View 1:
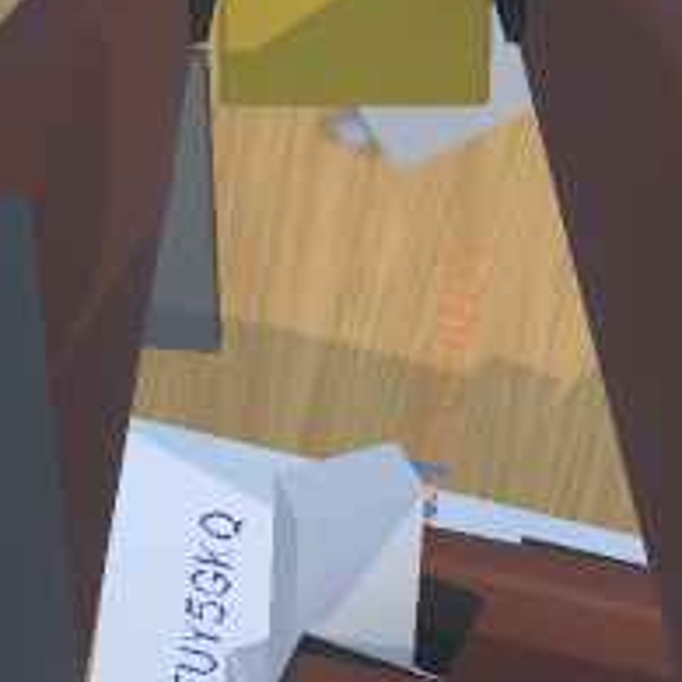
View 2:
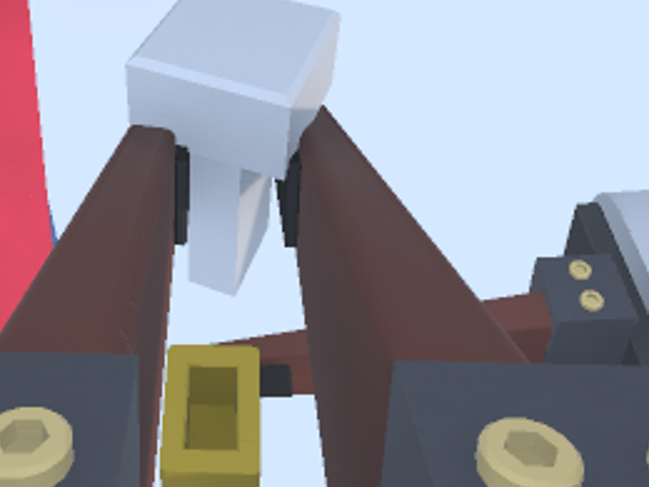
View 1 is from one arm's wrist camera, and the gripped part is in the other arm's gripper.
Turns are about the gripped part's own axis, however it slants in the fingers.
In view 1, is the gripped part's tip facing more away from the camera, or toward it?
toward
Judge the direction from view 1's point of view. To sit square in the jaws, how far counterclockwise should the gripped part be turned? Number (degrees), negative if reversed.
-21.7
